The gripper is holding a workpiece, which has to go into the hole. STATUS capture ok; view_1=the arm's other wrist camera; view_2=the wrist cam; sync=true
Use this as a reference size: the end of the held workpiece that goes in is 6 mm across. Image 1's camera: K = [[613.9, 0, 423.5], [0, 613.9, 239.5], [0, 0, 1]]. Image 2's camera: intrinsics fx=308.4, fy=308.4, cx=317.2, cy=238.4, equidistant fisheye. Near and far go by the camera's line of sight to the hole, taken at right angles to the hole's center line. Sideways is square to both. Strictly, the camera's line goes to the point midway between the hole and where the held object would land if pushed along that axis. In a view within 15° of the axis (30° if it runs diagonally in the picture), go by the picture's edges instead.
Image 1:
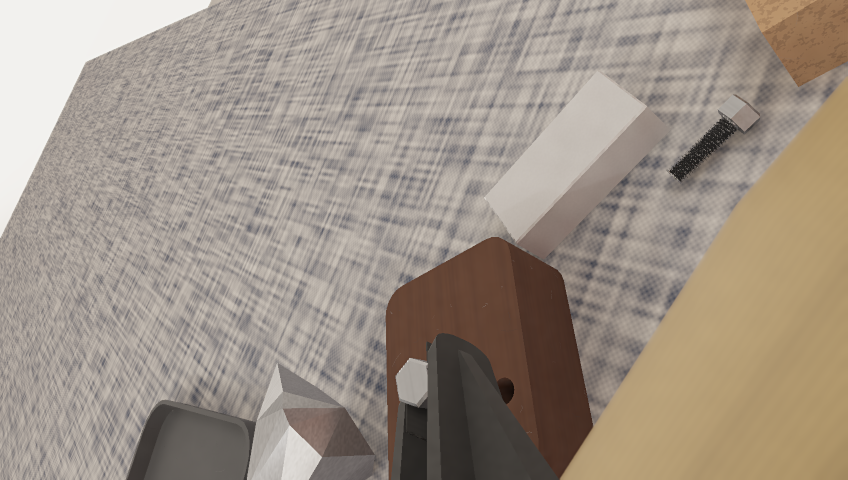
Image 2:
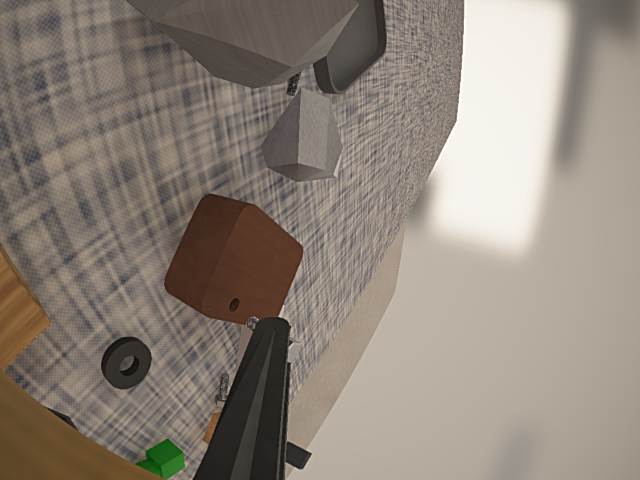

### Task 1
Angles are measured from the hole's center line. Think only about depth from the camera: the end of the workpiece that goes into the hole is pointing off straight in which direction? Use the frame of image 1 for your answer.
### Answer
Away from the camera
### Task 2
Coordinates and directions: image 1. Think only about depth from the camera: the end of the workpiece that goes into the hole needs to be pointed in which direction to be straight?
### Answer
Toward the camera
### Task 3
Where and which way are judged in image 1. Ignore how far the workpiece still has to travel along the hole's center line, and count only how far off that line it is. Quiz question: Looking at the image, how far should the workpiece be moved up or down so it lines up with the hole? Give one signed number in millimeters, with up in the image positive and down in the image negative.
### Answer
+1.8 mm
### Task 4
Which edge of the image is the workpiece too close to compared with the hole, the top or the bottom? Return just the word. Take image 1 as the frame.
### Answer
bottom
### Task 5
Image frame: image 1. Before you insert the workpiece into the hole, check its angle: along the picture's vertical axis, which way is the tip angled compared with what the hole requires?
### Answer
Up
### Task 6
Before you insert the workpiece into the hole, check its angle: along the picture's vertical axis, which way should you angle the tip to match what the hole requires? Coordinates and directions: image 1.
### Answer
Down
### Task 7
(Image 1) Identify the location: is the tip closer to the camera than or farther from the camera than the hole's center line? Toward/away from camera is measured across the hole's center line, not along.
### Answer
Closer
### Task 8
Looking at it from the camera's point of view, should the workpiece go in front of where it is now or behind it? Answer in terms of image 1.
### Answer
behind
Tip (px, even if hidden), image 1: (477, 390)
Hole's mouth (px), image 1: (503, 391)
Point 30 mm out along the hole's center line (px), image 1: (423, 365)
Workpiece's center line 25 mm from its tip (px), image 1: (416, 382)
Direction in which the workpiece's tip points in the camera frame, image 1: [0.59, 0.26, 0.77]
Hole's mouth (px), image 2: (234, 305)
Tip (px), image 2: (251, 321)
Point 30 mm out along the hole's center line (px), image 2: (286, 329)
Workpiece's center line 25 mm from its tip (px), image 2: (289, 351)
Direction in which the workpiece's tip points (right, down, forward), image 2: [-0.74, -0.31, 0.59]
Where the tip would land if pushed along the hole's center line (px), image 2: (227, 309)
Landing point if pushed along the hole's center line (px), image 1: (514, 402)
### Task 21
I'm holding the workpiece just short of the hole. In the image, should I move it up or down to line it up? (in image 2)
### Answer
up
